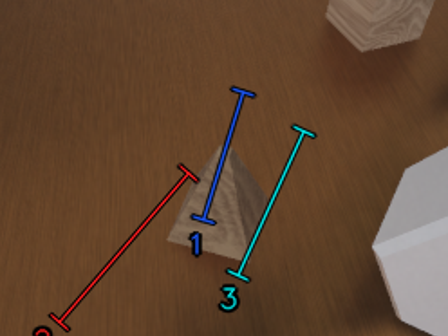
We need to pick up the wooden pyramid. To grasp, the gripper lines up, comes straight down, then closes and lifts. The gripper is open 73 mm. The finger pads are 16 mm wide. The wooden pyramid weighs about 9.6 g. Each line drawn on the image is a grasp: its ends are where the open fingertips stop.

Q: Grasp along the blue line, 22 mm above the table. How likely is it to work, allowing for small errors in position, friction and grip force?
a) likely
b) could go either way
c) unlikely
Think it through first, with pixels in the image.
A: Open fingertips: (203, 219) and (243, 92)
Way in: clear.
The fingers overlap it by 16 mm from their tips.
Width at the pads: 16 mm
Once gripped, the pads press on it about 20° from head-on.
Weight: about 9.6 g
Center of mass: (220, 201), 1 mm horizontally from the middle of where it's gripped
The pads can hold that.
Answer: a
